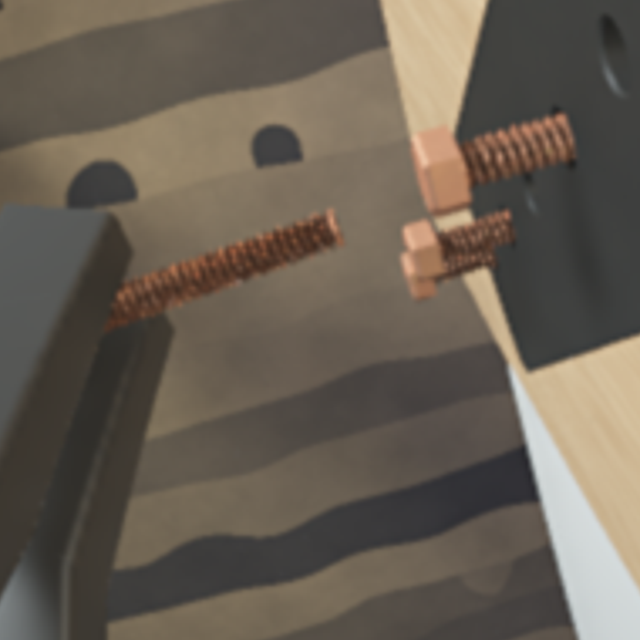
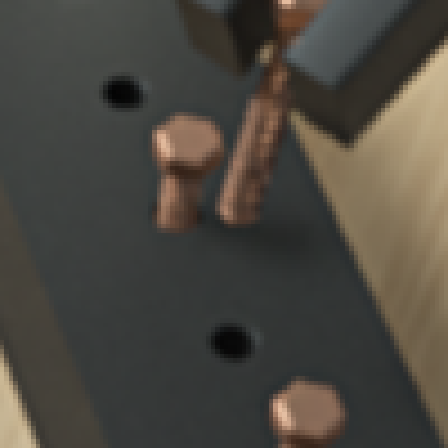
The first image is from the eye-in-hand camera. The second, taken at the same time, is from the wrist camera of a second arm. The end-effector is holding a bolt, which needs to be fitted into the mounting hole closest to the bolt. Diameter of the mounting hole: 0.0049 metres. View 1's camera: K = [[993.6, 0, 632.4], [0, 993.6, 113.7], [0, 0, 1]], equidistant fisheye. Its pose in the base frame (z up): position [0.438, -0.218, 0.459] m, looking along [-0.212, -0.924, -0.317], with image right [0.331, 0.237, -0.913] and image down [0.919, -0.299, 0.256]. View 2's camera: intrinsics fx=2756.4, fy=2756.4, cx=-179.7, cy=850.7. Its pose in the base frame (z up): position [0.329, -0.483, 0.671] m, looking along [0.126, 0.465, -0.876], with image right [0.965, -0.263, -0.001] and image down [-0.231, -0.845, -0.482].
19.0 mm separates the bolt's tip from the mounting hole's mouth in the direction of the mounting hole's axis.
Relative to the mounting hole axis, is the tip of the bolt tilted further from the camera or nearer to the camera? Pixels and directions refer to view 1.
Nearer
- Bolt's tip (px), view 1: [338, 227]
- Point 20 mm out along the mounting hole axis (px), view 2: [260, 213]
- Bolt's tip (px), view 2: [239, 209]
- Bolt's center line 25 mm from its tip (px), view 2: [295, 38]
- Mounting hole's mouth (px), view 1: [530, 190]
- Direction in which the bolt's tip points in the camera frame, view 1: [0.91, -0.32, 0.25]
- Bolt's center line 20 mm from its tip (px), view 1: [144, 296]
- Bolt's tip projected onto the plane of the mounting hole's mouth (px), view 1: [529, 173]
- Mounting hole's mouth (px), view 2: [234, 342]
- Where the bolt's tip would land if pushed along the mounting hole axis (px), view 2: [216, 330]
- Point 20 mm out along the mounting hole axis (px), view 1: [332, 247]
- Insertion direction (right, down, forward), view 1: [0.91, -0.26, 0.32]

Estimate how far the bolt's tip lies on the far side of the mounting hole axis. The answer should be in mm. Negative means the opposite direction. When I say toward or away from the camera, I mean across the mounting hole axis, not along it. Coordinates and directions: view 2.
1.1

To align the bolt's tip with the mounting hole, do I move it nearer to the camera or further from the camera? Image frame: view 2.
Nearer
